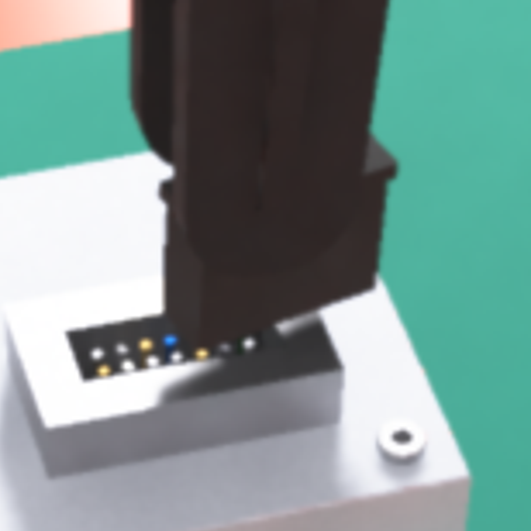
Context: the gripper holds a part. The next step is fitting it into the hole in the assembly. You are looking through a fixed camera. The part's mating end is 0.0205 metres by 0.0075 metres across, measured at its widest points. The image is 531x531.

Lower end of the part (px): (268,301)
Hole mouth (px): (173,337)
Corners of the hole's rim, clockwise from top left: (61,329), (263,291), (286,345), (81,384)
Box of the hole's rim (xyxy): [61, 291, 286, 384]
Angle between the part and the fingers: 0°
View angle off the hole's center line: 46°
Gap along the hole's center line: 3.1 mm
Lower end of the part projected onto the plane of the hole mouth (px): (267,323)

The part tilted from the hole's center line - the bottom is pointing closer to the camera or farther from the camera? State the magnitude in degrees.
Closer, 3°

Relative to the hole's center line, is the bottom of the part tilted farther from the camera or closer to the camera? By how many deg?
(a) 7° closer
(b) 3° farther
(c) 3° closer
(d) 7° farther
c

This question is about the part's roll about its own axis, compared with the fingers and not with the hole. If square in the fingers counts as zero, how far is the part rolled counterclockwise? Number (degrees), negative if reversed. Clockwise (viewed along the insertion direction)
14

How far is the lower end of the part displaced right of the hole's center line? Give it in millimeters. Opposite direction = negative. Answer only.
9.3

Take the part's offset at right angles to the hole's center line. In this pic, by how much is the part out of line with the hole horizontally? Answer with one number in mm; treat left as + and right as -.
-9.3 mm

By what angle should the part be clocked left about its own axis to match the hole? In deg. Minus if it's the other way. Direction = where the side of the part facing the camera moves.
14

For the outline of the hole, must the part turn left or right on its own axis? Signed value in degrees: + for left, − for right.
14

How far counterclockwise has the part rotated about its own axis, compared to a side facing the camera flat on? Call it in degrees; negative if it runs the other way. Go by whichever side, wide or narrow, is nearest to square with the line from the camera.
34

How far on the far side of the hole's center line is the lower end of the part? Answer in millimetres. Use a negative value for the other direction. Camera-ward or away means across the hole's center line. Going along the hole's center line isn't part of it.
2.3
